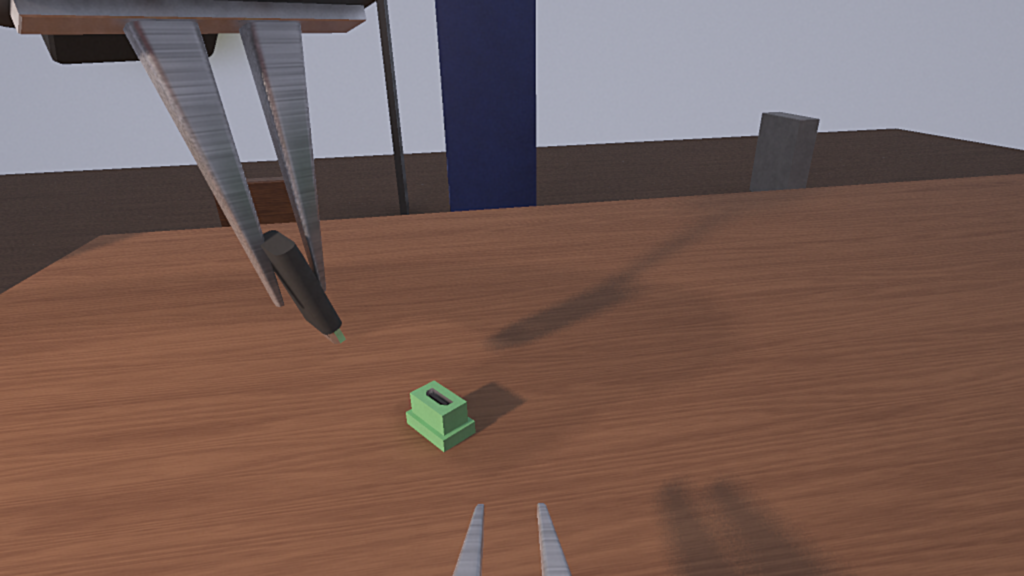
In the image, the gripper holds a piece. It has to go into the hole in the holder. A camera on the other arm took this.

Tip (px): [332, 335]
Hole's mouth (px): [437, 397]
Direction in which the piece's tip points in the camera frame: [0.18, 0.72, 0.67]
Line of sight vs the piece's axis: 51°
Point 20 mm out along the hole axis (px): [433, 356]
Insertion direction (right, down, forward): [0.02, 0.91, 0.42]

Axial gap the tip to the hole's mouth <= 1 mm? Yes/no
No
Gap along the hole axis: 25.3 mm
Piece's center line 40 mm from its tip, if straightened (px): [315, 244]
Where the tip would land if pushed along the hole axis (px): [342, 386]
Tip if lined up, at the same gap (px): [432, 345]

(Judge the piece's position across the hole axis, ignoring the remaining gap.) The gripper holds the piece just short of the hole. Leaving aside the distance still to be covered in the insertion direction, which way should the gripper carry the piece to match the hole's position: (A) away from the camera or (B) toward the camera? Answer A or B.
B

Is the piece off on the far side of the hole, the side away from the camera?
Yes

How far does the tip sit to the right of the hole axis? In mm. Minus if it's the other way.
-38.4

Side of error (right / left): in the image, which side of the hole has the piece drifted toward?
Left

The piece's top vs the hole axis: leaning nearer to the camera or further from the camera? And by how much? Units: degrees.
Nearer, 15°

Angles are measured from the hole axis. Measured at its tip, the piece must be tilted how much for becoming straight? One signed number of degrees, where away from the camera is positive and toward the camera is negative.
-15°

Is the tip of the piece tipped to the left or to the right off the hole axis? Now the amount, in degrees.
Right, 14°

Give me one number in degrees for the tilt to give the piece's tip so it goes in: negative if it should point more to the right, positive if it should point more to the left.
+14°
